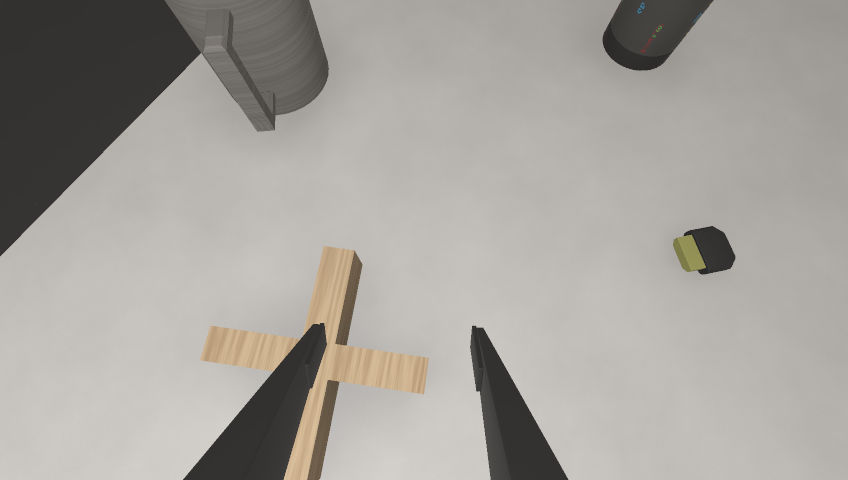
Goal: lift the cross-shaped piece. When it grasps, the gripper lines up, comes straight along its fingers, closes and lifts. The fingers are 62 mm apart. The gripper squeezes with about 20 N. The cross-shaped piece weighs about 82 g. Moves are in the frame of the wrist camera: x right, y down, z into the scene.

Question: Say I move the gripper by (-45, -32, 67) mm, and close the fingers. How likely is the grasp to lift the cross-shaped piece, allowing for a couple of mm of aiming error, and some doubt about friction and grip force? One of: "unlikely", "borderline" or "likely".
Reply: likely

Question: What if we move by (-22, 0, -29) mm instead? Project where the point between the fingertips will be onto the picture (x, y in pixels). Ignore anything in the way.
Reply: (330, 356)

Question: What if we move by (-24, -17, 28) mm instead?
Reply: (354, 286)

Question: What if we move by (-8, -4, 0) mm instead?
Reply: (379, 325)

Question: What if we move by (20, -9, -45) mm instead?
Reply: (454, 340)

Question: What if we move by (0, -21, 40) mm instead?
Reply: (402, 276)

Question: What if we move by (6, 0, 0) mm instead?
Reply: (413, 334)

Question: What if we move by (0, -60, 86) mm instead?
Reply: (407, 210)

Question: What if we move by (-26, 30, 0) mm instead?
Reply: (337, 404)
